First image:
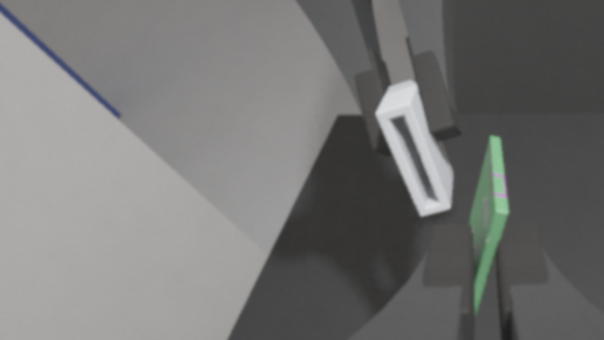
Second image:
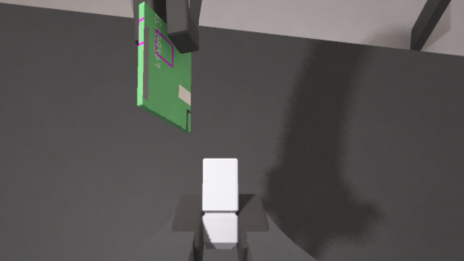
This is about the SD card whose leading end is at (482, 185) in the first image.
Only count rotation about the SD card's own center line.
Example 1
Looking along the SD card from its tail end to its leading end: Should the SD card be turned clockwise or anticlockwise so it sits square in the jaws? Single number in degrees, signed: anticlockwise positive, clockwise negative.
15

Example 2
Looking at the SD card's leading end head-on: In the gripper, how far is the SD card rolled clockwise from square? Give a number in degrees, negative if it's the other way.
-15

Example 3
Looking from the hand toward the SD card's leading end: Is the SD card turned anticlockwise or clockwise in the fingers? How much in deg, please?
Clockwise, 15°

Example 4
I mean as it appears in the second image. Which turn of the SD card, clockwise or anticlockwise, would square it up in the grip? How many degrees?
Clockwise, 15°
